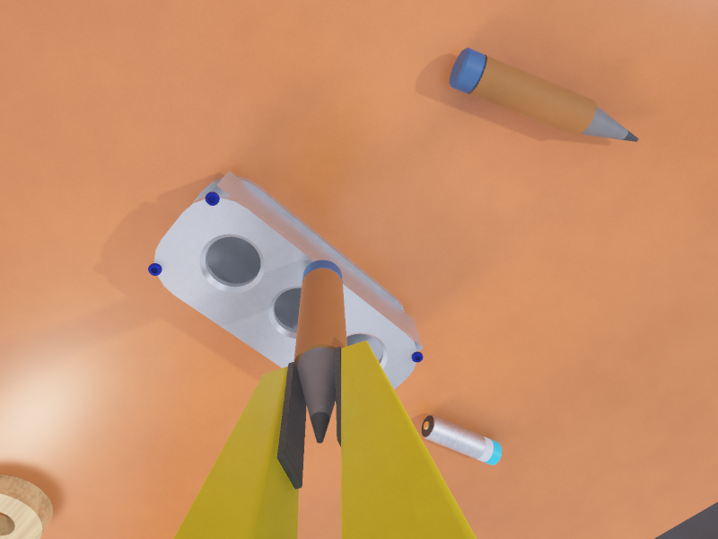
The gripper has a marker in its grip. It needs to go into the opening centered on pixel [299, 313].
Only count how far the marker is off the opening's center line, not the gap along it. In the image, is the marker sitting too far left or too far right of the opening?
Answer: Right
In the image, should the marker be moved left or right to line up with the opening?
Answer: Left
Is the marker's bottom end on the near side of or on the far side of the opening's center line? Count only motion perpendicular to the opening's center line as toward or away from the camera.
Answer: Near side
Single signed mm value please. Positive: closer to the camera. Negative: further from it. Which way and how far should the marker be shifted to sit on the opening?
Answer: -22
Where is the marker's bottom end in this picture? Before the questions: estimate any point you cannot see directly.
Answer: [322, 277]
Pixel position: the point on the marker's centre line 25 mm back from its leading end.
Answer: [322, 306]
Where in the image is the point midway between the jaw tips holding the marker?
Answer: [320, 368]
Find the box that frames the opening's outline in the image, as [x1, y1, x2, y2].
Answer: [272, 290, 325, 335]
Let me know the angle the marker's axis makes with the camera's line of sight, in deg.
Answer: 26°
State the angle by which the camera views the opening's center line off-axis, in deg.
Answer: 30°
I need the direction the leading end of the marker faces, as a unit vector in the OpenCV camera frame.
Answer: [-0.05, -0.41, 0.91]
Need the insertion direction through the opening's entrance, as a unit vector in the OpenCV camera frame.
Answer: [-0.05, -0.41, 0.91]
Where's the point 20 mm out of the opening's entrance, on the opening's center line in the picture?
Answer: [296, 337]
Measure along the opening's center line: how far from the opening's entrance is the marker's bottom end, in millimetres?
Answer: 7 mm
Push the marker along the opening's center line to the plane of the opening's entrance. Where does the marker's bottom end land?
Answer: [322, 270]
